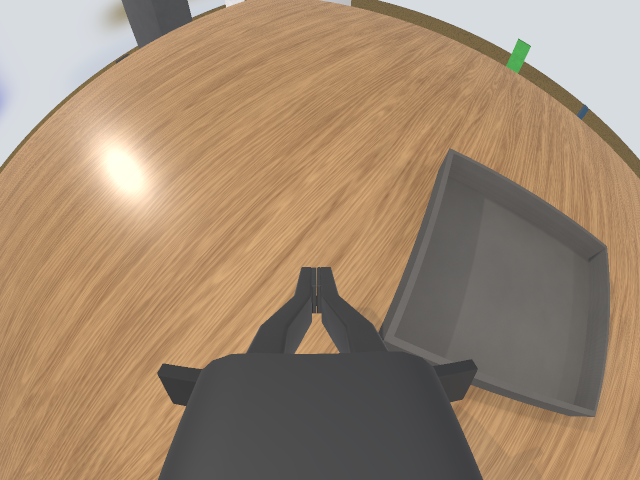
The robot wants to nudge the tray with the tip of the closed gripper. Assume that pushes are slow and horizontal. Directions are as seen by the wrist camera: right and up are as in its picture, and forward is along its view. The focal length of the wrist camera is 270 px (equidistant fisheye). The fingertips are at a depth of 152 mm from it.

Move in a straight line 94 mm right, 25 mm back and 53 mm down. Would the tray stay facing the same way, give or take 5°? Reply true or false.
false

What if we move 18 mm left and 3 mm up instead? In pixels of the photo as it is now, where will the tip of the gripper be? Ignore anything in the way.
(284, 274)
